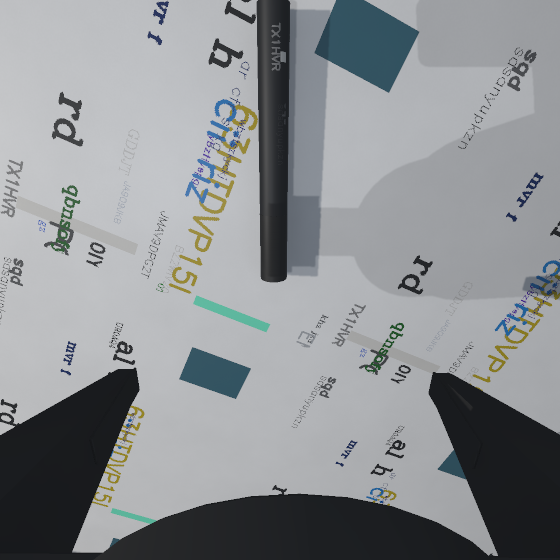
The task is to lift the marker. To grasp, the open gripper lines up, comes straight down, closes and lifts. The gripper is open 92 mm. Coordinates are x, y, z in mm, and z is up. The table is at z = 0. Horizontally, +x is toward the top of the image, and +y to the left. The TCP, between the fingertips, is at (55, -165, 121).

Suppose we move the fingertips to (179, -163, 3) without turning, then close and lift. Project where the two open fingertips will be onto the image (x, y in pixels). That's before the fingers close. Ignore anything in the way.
(184, 22) and (369, 26)

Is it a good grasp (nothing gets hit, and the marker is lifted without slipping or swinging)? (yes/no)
yes

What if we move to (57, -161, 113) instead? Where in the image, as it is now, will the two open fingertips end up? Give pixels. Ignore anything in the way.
(134, 359) and (408, 362)

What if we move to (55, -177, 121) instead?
(175, 378) and (466, 382)
